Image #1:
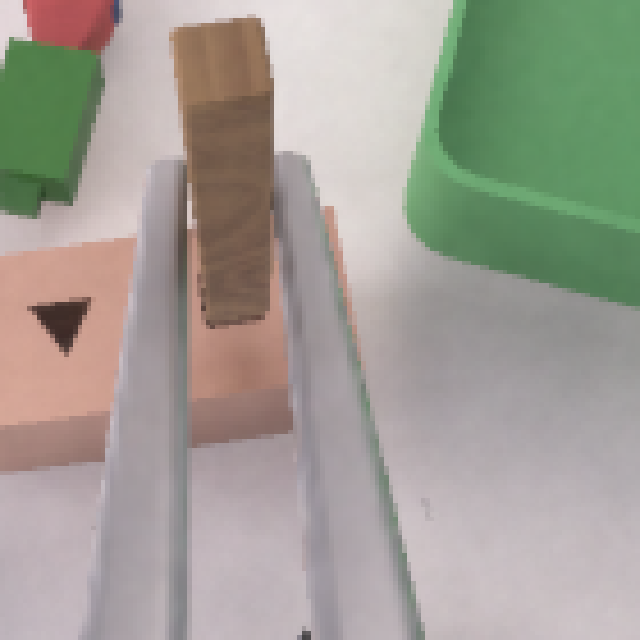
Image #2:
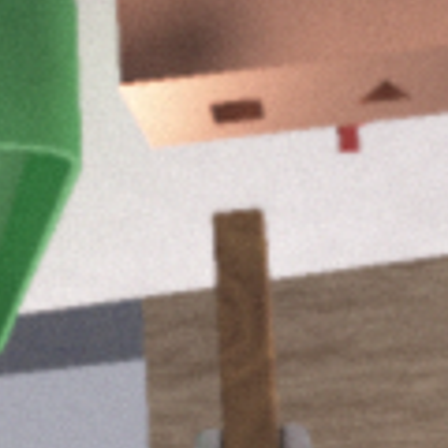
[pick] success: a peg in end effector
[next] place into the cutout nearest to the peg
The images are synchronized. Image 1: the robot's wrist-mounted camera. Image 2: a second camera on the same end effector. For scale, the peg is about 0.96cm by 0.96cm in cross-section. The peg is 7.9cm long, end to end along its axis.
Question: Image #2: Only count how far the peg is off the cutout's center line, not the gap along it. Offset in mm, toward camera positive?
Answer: 5.9 mm
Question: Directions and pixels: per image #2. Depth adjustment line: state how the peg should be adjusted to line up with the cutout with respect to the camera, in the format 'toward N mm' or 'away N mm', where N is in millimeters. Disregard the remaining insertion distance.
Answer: away 5.9 mm
